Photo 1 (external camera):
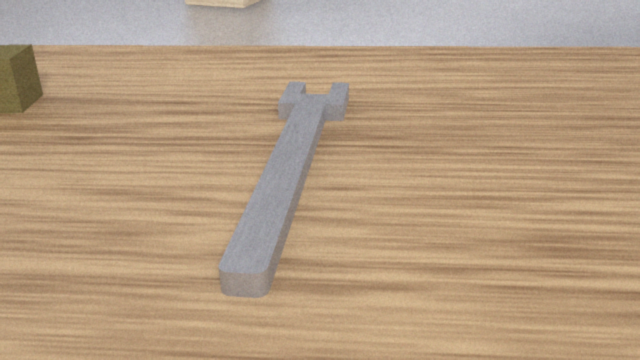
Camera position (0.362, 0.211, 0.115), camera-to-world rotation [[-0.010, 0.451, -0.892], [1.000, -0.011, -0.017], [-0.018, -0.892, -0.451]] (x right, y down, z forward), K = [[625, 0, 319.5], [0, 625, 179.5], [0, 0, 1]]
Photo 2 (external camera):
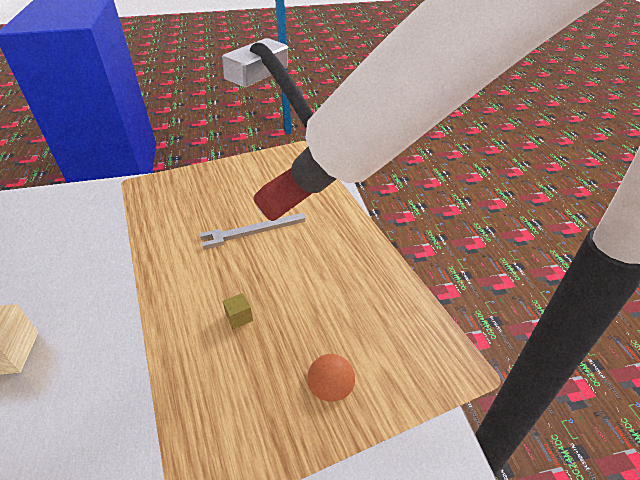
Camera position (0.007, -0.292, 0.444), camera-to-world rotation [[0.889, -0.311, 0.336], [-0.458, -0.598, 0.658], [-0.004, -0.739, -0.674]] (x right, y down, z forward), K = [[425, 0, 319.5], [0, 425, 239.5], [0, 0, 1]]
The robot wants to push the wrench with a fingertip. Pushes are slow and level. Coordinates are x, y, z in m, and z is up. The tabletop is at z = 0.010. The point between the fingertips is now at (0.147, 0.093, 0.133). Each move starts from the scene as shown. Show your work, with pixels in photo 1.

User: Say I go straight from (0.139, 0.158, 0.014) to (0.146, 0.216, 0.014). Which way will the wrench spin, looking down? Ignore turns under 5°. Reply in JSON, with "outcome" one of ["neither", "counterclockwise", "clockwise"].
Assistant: Center of mass: (295, 150)
Path: (194, 153) to (342, 159)
Looking along the push, its line passes 0.008 m right of the center of mass.
Pushing on the right turns it counterclockwise.
Answer: {"outcome": "counterclockwise"}

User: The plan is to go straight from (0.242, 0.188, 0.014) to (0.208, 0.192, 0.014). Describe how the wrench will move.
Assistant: Center of mass: (295, 150)
Path: (237, 327) to (266, 248)
Looking along the push, its line passes 0.003 m right of the center of mass.
That leaves almost no lever to turn it.
Answer: It slides along with almost no turn.

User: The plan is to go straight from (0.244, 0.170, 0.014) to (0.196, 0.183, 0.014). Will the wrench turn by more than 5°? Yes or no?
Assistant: Center of mass: (295, 150)
Path: (161, 331) to (240, 227)
Looking along the push, its line passes 0.002 m right of the center of mass.
That leaves almost no lever to turn it.
Answer: No
